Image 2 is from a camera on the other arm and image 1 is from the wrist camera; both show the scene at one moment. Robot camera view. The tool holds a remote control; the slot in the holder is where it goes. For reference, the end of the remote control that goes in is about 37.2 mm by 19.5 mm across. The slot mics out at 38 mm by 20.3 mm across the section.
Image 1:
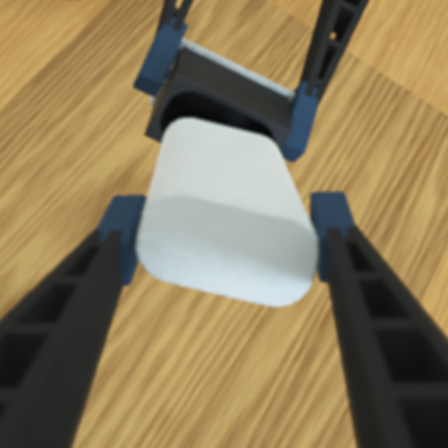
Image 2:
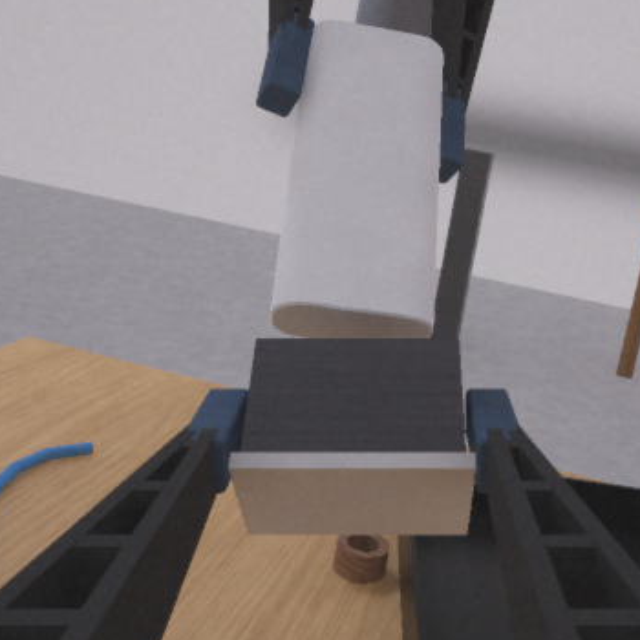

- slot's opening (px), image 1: (217, 133)
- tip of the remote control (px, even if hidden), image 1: (220, 156)
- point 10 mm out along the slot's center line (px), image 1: (215, 147)
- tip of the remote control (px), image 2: (351, 327)
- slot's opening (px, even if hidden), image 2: (359, 370)
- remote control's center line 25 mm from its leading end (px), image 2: (359, 232)
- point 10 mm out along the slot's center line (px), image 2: (360, 334)
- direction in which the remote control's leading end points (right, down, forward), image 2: [-0.05, 0.89, -0.46]
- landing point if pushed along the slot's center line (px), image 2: (349, 373)
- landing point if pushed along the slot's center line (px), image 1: (222, 138)
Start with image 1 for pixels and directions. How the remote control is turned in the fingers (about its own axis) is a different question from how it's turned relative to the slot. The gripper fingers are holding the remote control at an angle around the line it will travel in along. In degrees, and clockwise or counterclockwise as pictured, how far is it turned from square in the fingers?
16.4 degrees, clockwise
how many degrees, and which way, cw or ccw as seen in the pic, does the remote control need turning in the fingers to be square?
16.4° ccw
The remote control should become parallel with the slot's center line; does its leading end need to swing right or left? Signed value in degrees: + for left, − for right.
-2.4
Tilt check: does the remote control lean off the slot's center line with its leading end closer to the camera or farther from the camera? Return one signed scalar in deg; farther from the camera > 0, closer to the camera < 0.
14.6
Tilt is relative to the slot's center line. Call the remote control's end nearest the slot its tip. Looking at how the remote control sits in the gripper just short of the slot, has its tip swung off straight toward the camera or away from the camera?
Its tip has swung 14.6° away from the camera.
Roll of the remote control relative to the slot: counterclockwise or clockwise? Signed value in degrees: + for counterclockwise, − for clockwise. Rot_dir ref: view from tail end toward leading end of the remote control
12.1
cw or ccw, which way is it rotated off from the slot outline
ccw
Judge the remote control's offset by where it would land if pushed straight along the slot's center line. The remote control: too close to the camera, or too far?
Too far
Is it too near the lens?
No
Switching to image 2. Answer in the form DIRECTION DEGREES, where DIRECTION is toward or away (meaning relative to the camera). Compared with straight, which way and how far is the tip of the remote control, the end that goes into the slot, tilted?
away 14.7
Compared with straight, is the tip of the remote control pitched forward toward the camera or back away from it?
The tip is pitched back away from the camera.
